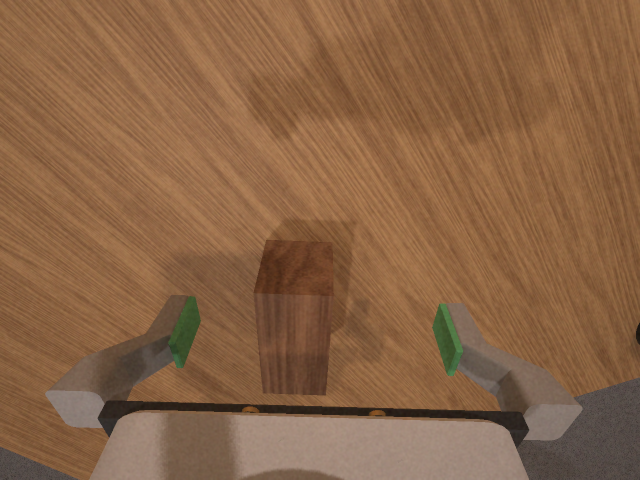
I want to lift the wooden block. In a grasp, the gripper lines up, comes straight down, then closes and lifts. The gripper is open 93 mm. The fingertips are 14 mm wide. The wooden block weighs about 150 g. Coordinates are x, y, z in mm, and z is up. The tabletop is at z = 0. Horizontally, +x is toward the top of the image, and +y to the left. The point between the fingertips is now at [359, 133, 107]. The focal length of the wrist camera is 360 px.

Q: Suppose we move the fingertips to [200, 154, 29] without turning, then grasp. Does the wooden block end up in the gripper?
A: No.

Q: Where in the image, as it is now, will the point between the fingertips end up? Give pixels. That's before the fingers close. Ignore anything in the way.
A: [294, 378]

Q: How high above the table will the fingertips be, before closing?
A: 29 mm

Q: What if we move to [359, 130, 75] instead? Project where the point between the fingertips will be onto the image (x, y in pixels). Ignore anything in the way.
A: [325, 261]

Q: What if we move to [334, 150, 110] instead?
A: [279, 359]

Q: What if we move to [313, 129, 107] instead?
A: [327, 382]

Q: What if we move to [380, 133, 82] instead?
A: [318, 233]

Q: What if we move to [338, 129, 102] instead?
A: [327, 338]

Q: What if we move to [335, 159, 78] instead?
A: [267, 303]

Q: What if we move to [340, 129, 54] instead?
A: [326, 266]

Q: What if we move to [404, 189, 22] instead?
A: [212, 128]
